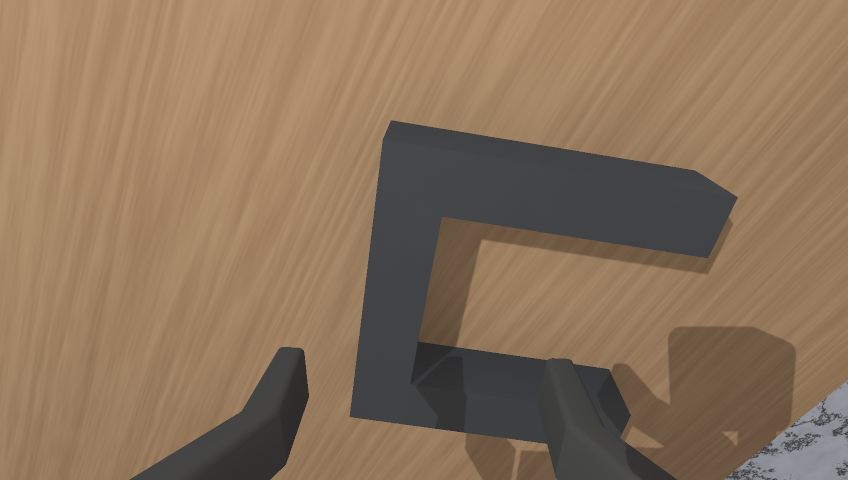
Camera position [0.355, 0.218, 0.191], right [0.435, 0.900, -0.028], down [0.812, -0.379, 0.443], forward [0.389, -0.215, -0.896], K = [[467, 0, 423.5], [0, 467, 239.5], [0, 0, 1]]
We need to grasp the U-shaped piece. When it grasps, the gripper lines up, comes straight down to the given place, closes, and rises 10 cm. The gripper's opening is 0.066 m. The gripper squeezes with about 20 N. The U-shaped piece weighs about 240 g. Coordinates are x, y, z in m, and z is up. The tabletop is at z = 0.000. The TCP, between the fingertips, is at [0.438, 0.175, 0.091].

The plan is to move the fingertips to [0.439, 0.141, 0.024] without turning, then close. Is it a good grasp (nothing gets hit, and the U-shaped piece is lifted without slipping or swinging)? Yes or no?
Yes

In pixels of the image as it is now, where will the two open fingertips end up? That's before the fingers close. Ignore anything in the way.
[282, 291] and [436, 297]

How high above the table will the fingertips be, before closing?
0.024 m
